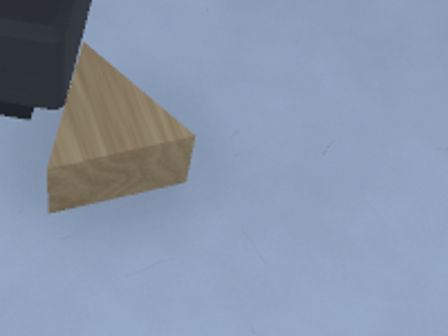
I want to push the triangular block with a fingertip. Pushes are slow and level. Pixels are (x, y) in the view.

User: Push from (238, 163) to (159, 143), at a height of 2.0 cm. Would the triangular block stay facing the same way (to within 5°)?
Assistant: Yes.
